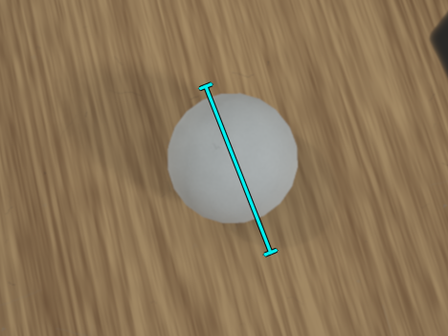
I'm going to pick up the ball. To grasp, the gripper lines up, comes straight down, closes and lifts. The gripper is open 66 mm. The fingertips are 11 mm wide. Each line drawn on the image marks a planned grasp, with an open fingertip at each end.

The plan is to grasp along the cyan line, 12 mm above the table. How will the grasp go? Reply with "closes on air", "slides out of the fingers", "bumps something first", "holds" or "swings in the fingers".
holds
